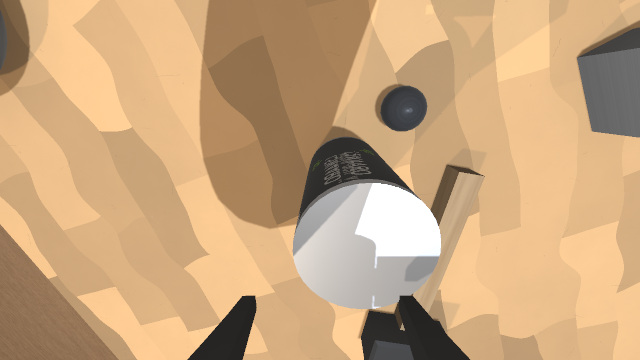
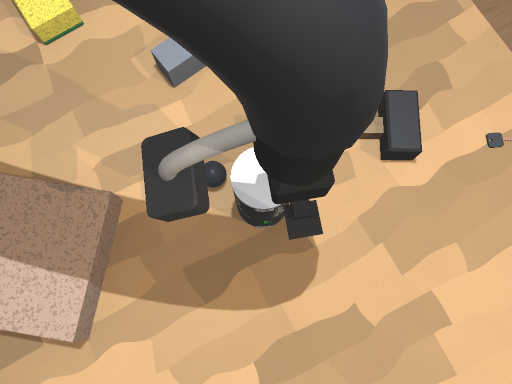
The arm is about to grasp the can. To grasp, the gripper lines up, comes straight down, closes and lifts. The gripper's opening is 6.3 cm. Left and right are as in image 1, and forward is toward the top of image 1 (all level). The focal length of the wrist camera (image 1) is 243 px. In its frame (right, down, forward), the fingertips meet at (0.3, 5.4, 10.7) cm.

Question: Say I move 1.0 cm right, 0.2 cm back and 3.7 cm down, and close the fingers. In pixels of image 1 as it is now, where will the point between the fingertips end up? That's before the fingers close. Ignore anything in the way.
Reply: (343, 253)

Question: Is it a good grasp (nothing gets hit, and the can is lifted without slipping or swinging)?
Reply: No.

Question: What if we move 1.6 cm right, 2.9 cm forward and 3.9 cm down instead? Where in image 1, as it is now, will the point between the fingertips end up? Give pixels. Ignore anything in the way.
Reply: (356, 203)

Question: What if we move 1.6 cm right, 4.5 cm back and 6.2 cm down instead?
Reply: (346, 282)

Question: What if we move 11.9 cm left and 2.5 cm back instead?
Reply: (80, 339)
